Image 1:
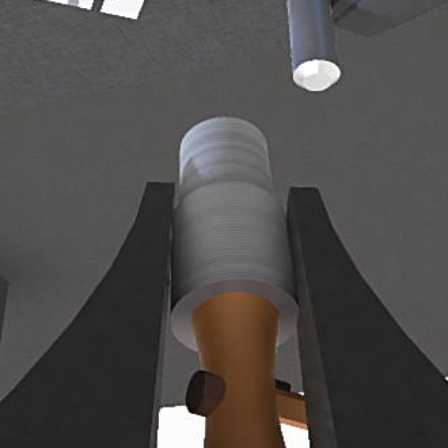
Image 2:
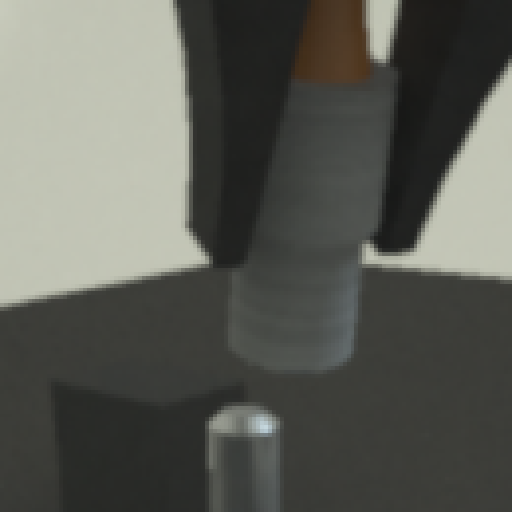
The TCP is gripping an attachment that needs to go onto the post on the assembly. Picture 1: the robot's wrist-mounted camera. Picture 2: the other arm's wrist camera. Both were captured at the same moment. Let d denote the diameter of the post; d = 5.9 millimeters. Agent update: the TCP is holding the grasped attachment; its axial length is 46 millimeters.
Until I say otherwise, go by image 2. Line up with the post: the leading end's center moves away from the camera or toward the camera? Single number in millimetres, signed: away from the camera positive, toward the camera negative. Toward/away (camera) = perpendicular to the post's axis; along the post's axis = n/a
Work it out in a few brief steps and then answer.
Image 2: leading end at (290, 344), post at (243, 411)
Image 1: leading end at (223, 149), post at (317, 82)
Let g be the gap along the axis, d the offset away from image 2's camera, and s the offset to the right in image 2
s ≈ 4.2 mm
In image 2 it looks 6.3 mm out along the axis: 0.96 g + 0.28 d - 0.01 s = 6.3
In image 1 it looks -13.7 mm across the axis (right is positive): -0.62 d - 0.79 s = -13.7
Solving: g = 1.7 mm, d = 16.7 mm
=> -16.7
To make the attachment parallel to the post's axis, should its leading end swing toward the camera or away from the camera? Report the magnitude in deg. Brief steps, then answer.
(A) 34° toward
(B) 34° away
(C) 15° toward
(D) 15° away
If it were straight, the attachment would be seen about 77° from end-on
It's seen about 62° from end-on
Its back end leans 77 - 62 = 15° toward the camera, so its leading end points away from the camera
=> C
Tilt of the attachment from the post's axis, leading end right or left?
left
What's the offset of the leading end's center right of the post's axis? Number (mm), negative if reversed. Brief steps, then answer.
Leading end at (290, 344), post at (243, 411)
Gap along the axis ≈ 1.6 mm
Pushed straight on, it lands at (290, 361)
Its miss has a component of 46.7 px right
Scale that way ≈ 11.1 px/mm
Offset = 46.7 / 11.1 = 4.2 mm
=> 4.2
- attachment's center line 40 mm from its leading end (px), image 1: (243, 436)
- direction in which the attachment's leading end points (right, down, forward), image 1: [-0.04, -0.61, 0.79]
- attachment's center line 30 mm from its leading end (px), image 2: (321, 38)
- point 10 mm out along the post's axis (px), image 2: (242, 294)
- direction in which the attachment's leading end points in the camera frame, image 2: [-0.10, 0.89, 0.45]
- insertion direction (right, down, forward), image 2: [0.00, 0.98, 0.21]
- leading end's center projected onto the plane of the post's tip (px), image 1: (223, 139)
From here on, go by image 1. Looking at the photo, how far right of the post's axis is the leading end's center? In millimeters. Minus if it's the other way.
-12.7
